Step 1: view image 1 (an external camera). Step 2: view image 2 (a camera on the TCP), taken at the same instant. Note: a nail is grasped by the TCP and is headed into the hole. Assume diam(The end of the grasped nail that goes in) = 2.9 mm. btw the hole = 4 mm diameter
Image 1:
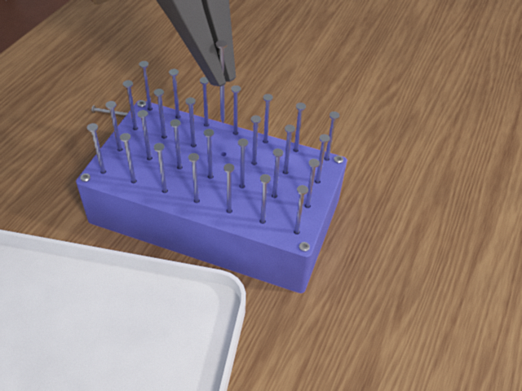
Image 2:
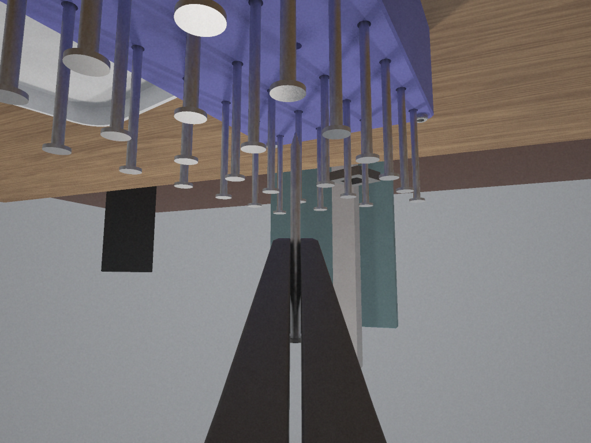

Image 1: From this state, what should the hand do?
It's lined up and straight, so push it straight in.
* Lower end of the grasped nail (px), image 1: [222, 123]
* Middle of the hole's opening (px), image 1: [223, 154]
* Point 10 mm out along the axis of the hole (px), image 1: [223, 143]
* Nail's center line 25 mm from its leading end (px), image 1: [222, 93]
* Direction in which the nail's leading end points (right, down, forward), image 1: [-0.04, 0.65, 0.76]
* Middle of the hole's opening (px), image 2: [295, 46]
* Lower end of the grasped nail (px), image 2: [295, 132]
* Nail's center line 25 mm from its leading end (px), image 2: [295, 213]
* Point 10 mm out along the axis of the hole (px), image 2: [295, 75]
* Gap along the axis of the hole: 0.0285 m
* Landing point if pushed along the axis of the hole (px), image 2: [295, 45]
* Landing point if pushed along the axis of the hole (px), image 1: [223, 153]
